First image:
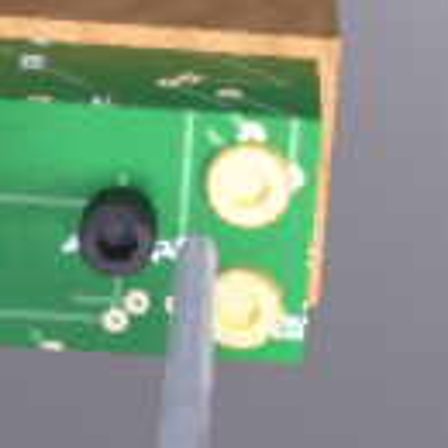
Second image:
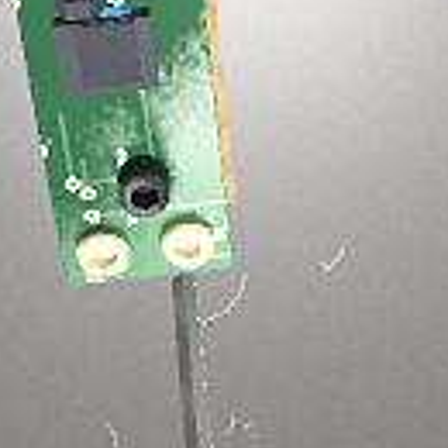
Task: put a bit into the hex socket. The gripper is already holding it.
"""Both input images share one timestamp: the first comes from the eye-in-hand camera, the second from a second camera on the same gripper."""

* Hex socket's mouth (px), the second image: (144, 198)
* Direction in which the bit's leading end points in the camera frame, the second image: [-0.10, -0.39, 0.91]
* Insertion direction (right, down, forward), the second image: [-0.10, -0.39, 0.92]
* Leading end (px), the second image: (183, 281)
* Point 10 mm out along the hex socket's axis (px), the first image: (108, 293)

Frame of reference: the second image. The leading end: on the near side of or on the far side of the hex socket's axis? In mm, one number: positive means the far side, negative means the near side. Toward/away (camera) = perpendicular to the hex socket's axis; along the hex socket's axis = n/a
6.0

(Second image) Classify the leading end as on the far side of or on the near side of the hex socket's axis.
Far side
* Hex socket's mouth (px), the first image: (117, 243)
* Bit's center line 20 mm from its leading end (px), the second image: (194, 400)
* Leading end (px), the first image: (196, 249)
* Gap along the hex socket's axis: 8.8 mm
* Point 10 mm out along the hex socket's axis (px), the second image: (147, 248)
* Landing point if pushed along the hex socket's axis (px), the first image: (199, 207)
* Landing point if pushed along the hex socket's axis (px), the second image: (179, 236)
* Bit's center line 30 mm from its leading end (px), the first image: (184, 433)
